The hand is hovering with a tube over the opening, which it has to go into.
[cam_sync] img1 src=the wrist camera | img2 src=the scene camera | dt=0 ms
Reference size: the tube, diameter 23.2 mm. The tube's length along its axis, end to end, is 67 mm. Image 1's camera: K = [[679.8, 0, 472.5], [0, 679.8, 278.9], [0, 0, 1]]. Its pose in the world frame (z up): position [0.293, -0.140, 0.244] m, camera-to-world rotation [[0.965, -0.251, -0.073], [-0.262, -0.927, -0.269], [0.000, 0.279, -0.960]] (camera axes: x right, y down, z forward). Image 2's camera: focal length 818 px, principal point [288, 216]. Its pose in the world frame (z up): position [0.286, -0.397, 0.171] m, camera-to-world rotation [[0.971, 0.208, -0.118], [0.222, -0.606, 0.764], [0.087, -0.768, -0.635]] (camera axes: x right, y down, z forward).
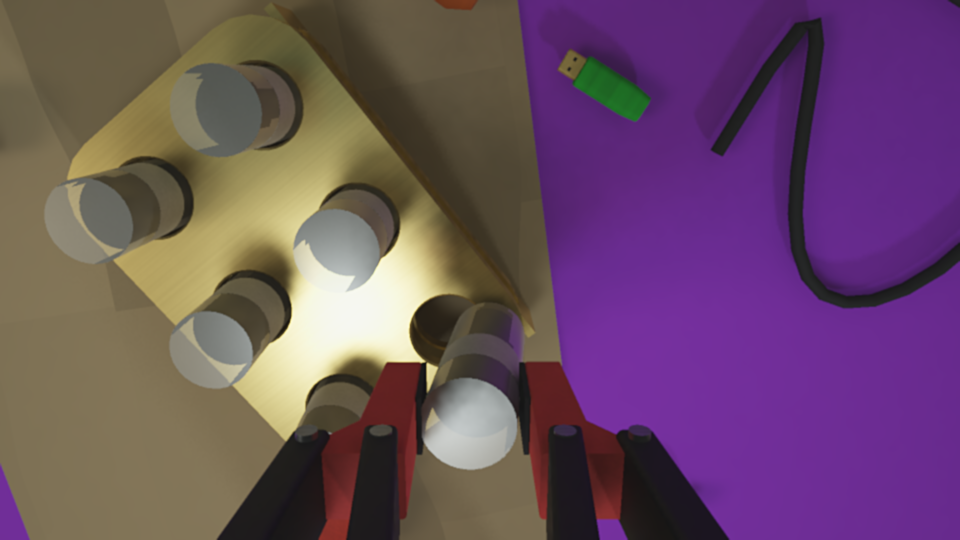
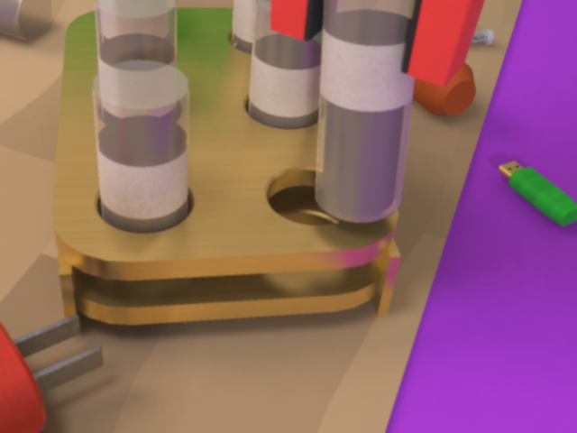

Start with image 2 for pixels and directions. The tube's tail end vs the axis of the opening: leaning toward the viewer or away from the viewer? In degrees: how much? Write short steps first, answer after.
Tip at [357, 200]
50 mm back along its center line: [371, 26]
If it were straight, that would be at [387, 34]
The difference has a component of 7.2 px away from the viewer
At about 1.89 px/mm, that's 7.2 / 1.89 = 3.8 mm
Its tail end leans asin(3.8 / 50) = 4° that way, so its tip points toward the viewer
So: away, 4 degrees

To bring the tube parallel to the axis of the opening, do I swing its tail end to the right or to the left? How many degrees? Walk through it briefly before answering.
Tip at [357, 200]
50 mm back along its center line: [371, 26]
If it were straight, that would be at [387, 34]
The difference has a component of 16.6 px to the left
At about 4.22 px/mm, that's 16.6 / 4.22 = 3.9 mm
Its tail end leans asin(3.9 / 50) = 4° that way, so its tip points to the right
So: right, 4 degrees

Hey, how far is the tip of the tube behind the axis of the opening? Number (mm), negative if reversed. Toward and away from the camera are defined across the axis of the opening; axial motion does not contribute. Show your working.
Image 2: tip at [357, 200], opening at [311, 194]
Image 1: tip at [489, 335], opening at [448, 331]
Let g be the gap along the axis, d the offset away from image 2's camera, and s the offset to the right in image 2
s ≈ 12.9 mm
In image 2 it looks 0.1 mm out along the axis: 0.79 g + 0.61 d - 0.02 s = 0.1
In image 1 it looks -0.1 mm out along the axis: 0.35 g - 0.84 d - 0.41 s = -0.1
Solving: g = 4.0 mm, d = -4.5 mm
So: -4.5

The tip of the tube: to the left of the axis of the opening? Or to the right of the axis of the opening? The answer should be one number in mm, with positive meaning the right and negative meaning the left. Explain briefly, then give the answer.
Tip at [357, 200], opening at [311, 194]
Gap along the axis ≈ 3.9 mm
Pushed straight in, it lands at [355, 211]
Its miss has a component of 46.0 px to the right
Scale that way ≈ 3.58 px/mm
Offset = 46.0 / 3.58 = 12.8 mm
So: +12.8

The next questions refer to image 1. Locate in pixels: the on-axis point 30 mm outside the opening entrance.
[445, 368]

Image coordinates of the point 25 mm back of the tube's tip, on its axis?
[483, 362]

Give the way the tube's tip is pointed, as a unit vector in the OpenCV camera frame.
[0.10, -0.23, 0.97]

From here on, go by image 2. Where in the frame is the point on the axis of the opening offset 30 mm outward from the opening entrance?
[323, 104]

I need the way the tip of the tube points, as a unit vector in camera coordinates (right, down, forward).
[-0.02, 0.82, 0.57]

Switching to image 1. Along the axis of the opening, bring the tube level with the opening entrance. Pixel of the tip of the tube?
[489, 331]

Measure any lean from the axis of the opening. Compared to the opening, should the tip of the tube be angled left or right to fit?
Left.

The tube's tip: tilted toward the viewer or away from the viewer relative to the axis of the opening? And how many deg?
away, 2 degrees
